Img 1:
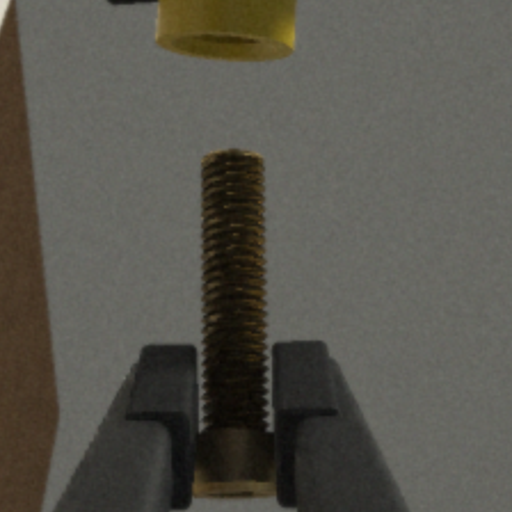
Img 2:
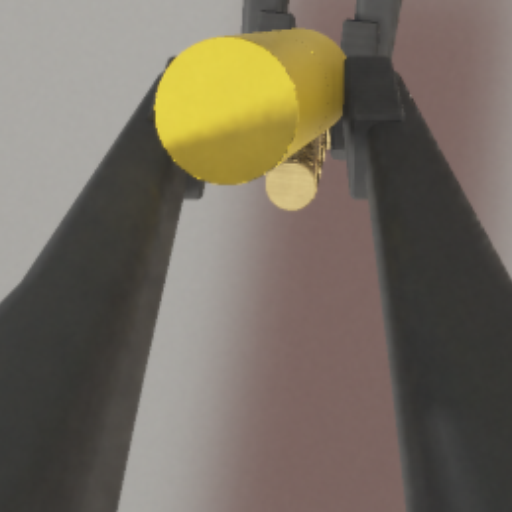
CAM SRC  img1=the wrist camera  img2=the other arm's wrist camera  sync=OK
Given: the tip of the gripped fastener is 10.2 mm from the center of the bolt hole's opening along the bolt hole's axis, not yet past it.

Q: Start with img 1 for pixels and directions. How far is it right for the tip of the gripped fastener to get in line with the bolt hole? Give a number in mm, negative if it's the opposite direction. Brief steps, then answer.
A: Tip at [232, 158], bolt hole at [224, 47]
Gap along the axis ≈ 10.2 mm
Pushed straight in, it lands at [238, 76]
Its miss has a component of 16.3 px right
Scale that way ≈ 8.6 px/mm
Offset = 16.3 / 8.6 = 1.9 mm
Answer: -1.9
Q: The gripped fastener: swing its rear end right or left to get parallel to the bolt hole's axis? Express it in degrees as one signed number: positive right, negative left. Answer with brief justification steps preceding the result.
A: Tip at [232, 158]
30 mm back along its center line: [235, 407]
If it were straight, that would be at [214, 410]
The difference has a component of 20.0 px right
At about 8.62 px/mm, that's 20.0 / 8.62 = 2.3 mm
Its rear end leans asin(2.3 / 30) = 4° that way, so its tip points left
Answer: -4
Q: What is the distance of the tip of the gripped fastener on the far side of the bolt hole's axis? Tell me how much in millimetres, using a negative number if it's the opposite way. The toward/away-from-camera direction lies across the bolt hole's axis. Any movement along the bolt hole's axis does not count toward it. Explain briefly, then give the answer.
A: Tip at [232, 158], bolt hole at [224, 47]
Gap along the axis ≈ 10.2 mm
Pushed straight in, it lands at [238, 76]
Its miss has a component of 28.0 px away from the camera
Scale that way ≈ 1.72 px/mm
Offset = 28.0 / 1.72 = 16.3 mm
Answer: 16.3
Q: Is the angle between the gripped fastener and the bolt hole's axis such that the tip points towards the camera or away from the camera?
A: away
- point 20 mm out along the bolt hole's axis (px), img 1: [211, 227]
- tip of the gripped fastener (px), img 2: [290, 186]
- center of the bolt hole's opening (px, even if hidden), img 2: [299, 82]
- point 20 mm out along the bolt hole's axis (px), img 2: [319, 74]
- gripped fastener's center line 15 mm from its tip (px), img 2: [300, 153]
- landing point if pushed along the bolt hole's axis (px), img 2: [278, 197]
